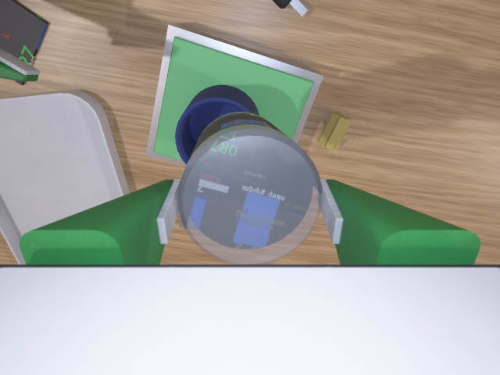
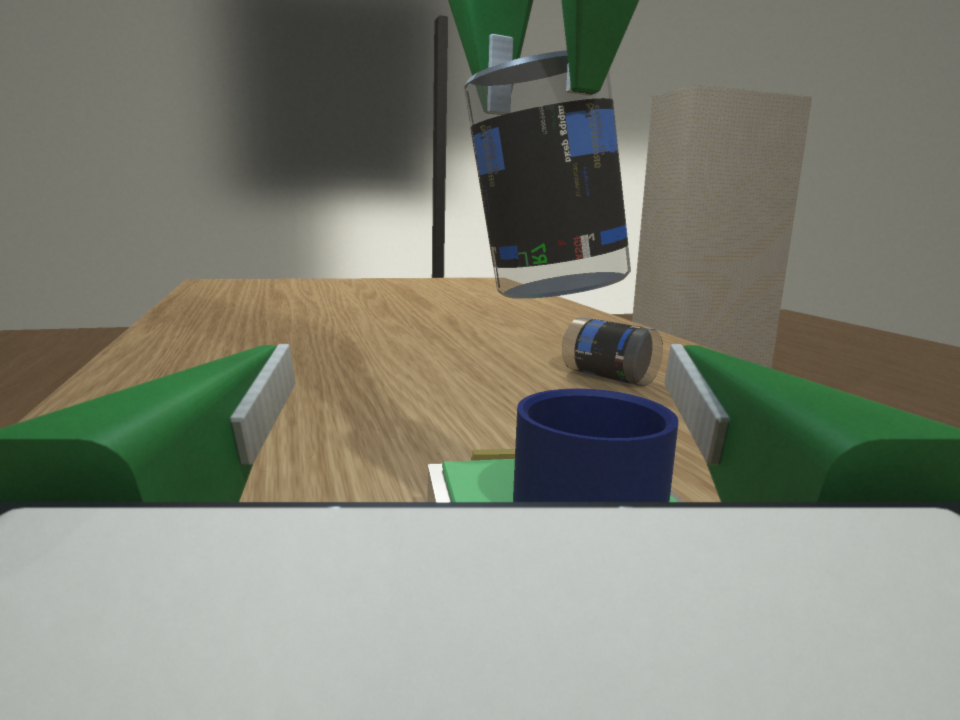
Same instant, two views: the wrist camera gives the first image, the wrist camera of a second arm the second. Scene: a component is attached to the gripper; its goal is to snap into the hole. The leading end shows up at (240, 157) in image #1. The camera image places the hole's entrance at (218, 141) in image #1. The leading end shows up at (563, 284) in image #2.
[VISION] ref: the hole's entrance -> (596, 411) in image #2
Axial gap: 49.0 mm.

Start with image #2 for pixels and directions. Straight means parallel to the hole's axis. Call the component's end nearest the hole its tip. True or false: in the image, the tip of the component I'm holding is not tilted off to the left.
True

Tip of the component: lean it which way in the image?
Left

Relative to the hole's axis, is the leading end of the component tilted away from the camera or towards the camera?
away

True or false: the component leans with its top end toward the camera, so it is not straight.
True

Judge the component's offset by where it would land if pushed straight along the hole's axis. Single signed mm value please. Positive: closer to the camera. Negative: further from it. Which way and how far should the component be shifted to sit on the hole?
10

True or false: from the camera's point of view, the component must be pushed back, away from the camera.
False
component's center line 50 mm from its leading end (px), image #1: (246, 180)
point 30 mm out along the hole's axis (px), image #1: (214, 156)
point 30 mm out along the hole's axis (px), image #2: (601, 338)
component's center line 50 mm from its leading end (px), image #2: (546, 155)
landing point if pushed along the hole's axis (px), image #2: (556, 400)
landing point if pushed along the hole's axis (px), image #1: (242, 131)
